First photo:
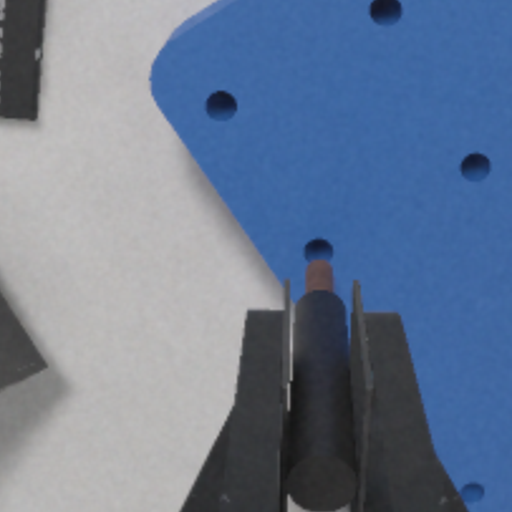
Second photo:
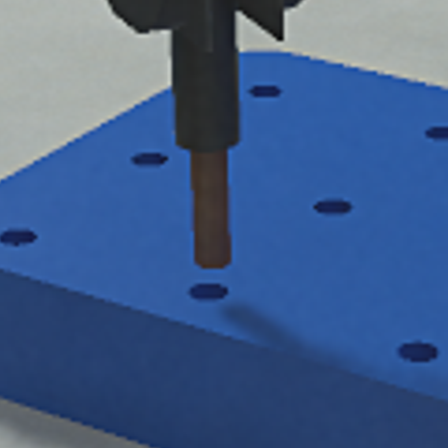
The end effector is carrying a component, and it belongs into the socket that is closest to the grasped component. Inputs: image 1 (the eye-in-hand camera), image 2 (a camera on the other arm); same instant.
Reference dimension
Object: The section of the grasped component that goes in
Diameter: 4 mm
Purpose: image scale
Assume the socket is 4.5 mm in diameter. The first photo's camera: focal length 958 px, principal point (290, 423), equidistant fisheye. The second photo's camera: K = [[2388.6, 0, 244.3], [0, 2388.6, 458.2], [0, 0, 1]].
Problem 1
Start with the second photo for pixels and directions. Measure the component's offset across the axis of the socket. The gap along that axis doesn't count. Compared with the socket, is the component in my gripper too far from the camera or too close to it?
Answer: It's too close to the camera.
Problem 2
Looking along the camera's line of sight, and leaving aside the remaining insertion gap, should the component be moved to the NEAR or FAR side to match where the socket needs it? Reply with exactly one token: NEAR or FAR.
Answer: FAR
